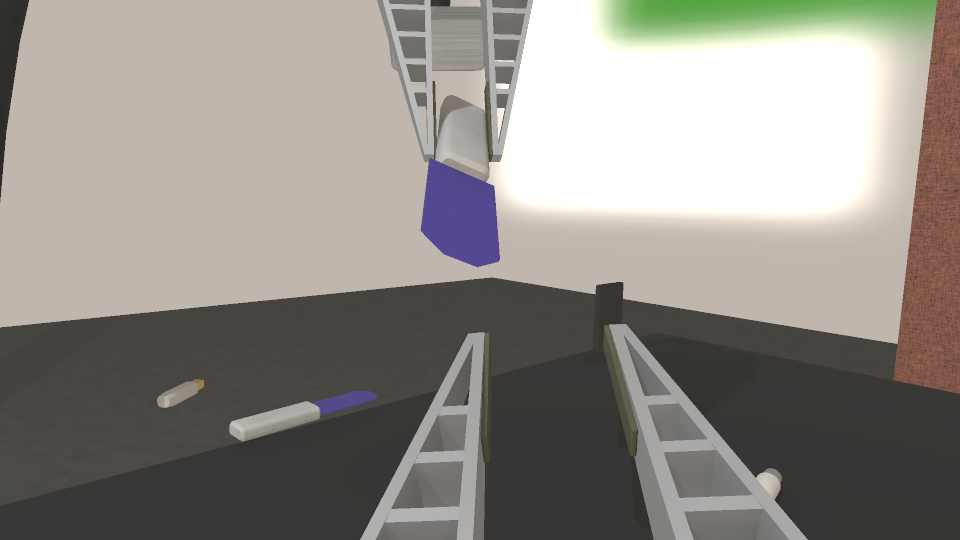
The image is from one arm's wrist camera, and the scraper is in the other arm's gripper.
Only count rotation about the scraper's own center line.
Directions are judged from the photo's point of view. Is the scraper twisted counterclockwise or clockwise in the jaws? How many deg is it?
23.1 degrees clockwise
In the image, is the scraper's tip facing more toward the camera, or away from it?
Toward
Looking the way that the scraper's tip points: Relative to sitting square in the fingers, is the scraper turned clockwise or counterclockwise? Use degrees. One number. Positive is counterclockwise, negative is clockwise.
23.1
